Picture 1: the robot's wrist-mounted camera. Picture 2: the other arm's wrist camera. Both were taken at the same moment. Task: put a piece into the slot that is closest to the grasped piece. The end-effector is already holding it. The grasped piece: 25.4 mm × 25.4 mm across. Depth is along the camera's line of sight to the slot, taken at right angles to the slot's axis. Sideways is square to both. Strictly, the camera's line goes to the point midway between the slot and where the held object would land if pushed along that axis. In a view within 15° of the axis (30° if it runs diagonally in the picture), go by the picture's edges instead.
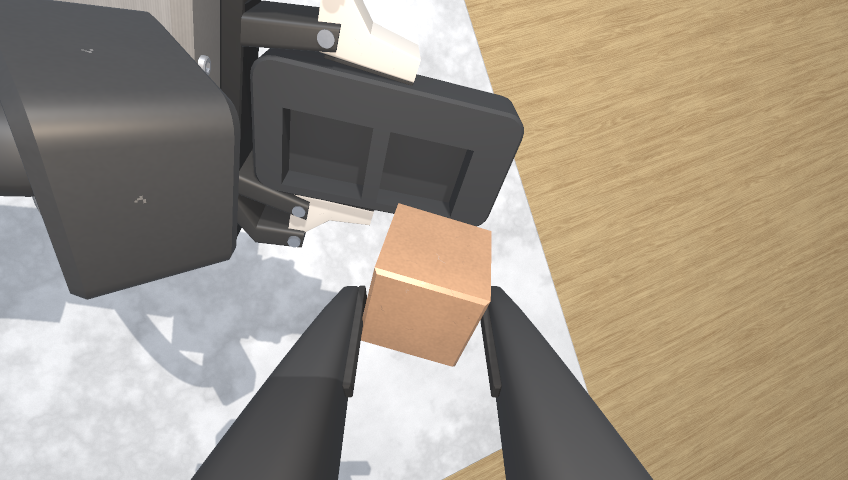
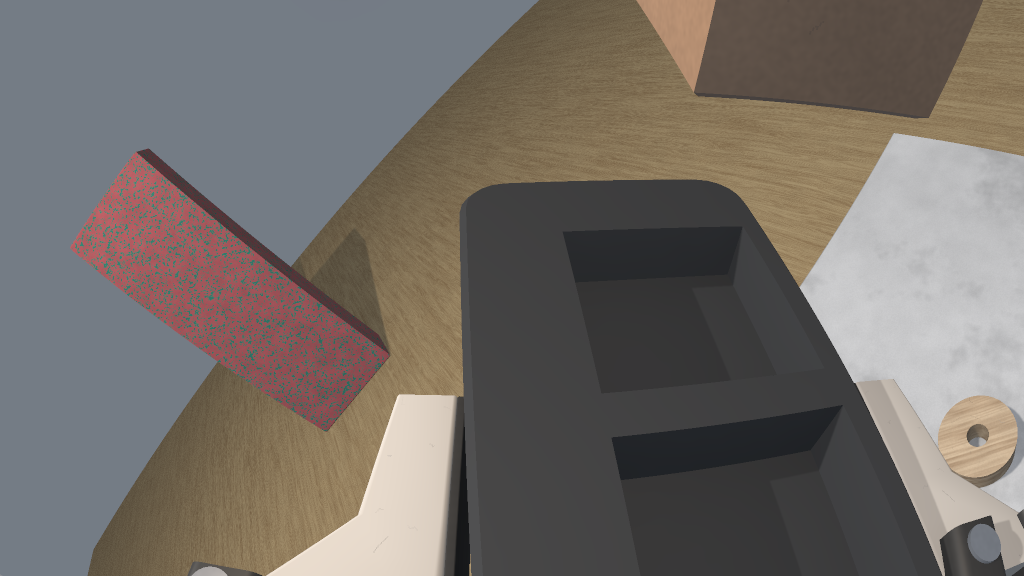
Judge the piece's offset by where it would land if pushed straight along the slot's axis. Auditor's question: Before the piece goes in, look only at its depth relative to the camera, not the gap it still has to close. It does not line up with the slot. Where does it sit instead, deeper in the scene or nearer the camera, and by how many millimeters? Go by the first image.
Deeper in the scene, 5.2 mm

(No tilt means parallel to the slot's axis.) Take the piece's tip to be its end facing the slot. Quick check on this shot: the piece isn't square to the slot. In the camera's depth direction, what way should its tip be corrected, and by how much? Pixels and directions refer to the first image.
Toward the camera, 2.3°

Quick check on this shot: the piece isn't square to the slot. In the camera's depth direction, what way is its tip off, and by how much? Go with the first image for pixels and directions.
Away from the camera, 2.3°

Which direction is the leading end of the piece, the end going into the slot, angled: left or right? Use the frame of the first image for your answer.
right

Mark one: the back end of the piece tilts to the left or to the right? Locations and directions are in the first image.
left

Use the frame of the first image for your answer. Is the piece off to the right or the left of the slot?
It's off to the right.

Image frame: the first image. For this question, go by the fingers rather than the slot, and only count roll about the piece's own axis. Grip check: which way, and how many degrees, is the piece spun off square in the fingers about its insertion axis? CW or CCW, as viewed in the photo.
CW 14.3°

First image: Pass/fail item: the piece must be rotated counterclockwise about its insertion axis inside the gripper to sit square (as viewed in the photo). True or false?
True
